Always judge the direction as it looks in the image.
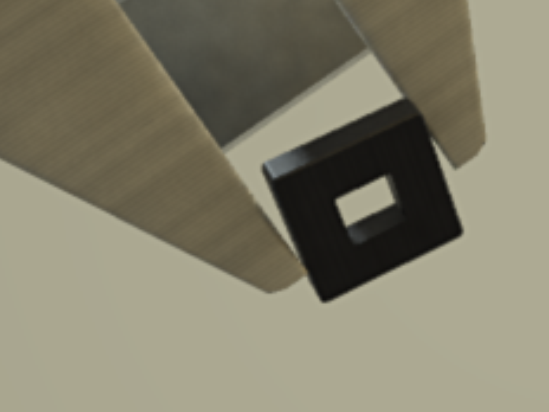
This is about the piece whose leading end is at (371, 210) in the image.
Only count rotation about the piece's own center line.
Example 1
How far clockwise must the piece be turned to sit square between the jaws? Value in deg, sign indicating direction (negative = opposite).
-11
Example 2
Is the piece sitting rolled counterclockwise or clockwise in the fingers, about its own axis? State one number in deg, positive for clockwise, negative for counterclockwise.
11
